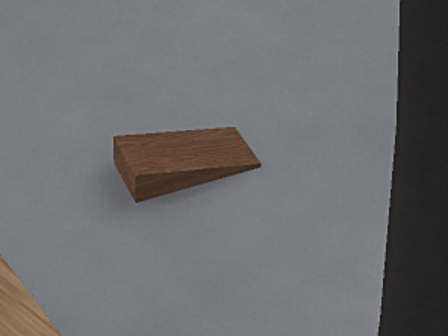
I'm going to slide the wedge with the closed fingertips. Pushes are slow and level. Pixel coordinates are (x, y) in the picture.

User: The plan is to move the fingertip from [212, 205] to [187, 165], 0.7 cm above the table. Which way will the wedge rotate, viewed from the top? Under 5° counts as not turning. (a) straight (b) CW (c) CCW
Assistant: c
